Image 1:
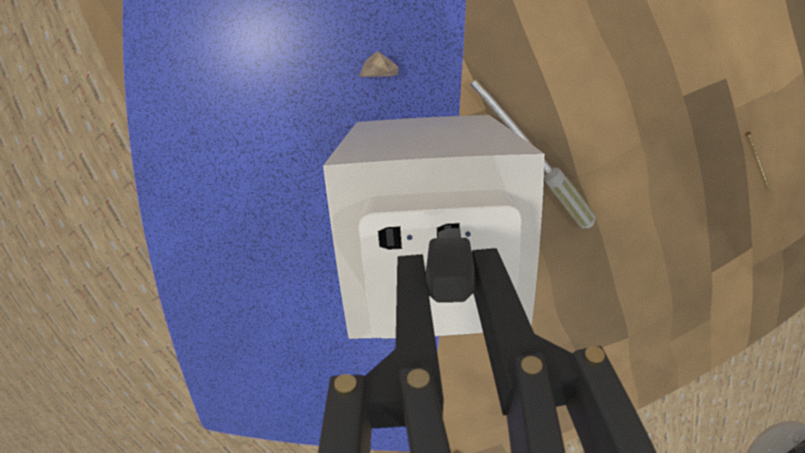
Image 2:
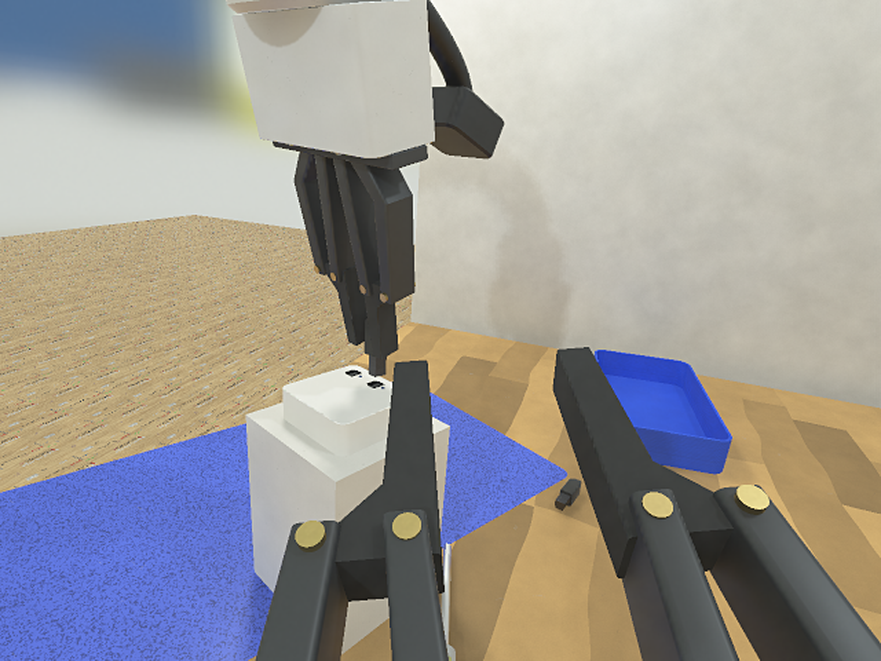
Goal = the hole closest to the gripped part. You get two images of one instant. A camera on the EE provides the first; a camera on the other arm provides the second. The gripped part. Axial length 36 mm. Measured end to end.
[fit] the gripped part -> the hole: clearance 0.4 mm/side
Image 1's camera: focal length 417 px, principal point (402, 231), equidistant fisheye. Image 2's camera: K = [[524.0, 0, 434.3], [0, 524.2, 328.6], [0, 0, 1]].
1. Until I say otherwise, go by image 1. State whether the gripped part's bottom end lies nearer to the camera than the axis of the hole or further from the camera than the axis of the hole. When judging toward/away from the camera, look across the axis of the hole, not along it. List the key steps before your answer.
Image 1: tip at (449, 240), hole at (448, 235)
Image 2: tip at (376, 374), hole at (375, 384)
Let g be the gap along the axis, d the offset away from image 1's camera, and s the offset to the right in image 1
s ≈ 0.0 mm
In image 1 it looks 1.7 mm out along the axis: 0.41 g + 0.91 d = 1.7
In image 2 it looks 5.5 mm out along the axis: 0.9 g - 0.34 d - 0.26 s = 5.5
Solving: g = 5.8 mm, d = -0.8 mm
So: Nearer
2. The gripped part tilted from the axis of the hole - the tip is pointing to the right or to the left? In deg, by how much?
Right, 4°
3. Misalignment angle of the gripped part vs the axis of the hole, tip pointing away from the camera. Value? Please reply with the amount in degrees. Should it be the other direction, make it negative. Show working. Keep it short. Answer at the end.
Tip at (449, 240)
30 mm back along its center line: (450, 278)
If it were straight, that would be at (460, 286)
The difference has a component of 9.3 px nearer to the camera
At about 3.24 px/mm, that's 9.3 / 3.24 = 2.9 mm
Its tail end leans asin(2.9 / 30) = 6° that way, so its tip points further from the camera
So: 6
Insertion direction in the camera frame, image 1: [0.01, -0.40, 0.92]
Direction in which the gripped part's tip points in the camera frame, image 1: [0.10, -0.32, 0.94]
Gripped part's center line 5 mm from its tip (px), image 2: (376, 366)
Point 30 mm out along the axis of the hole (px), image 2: (376, 334)
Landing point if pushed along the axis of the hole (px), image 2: (375, 383)
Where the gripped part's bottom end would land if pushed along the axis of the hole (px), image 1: (447, 233)
